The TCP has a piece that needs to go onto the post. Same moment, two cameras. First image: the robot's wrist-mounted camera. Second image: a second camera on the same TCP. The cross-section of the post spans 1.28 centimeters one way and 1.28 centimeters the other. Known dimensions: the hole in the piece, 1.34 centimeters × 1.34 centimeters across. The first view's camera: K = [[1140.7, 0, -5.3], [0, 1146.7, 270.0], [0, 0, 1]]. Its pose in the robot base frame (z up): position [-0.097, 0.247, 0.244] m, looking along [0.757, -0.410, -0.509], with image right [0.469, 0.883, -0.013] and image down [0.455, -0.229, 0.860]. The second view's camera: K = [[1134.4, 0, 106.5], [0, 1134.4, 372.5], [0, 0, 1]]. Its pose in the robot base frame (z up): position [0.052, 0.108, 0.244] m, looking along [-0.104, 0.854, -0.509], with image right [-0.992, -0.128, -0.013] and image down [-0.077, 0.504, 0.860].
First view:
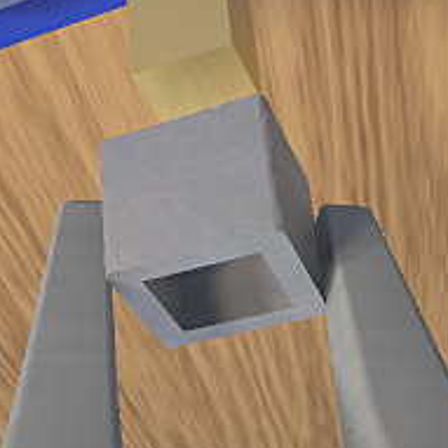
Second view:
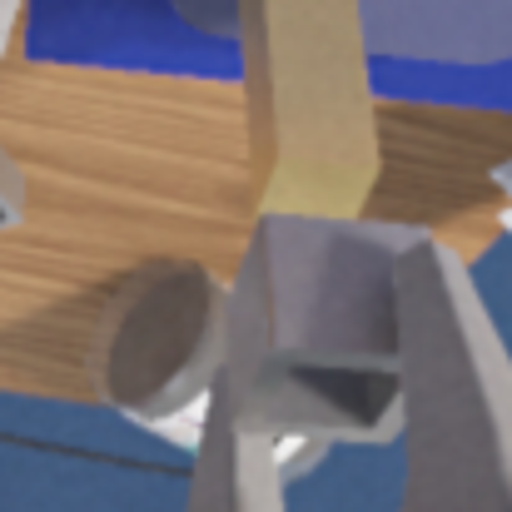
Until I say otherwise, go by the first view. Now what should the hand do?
It's lined up and straight, so push it straight on.

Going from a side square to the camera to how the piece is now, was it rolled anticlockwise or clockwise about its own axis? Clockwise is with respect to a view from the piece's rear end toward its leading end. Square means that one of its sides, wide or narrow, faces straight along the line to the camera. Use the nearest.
Anticlockwise

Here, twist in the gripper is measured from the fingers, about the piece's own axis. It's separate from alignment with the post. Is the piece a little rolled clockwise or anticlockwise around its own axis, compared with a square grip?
Anticlockwise

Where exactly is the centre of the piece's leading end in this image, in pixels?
[206, 162]

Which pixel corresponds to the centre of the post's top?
[198, 89]

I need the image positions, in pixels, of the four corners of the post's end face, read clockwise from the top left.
[131, 75], [232, 42], [263, 104], [168, 132]

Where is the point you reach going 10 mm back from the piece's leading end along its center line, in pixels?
[213, 233]

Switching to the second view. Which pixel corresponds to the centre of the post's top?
[314, 196]

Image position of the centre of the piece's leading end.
[321, 268]

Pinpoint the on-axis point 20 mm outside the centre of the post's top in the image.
[328, 329]

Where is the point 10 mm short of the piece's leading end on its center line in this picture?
[328, 338]

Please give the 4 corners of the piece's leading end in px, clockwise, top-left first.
[261, 209], [431, 225], [373, 319], [222, 306]

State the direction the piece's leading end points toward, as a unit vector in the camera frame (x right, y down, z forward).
[0.01, -0.86, 0.51]

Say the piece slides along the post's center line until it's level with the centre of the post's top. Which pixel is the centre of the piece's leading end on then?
[314, 196]

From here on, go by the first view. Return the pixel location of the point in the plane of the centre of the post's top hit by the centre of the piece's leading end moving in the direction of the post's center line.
[198, 90]
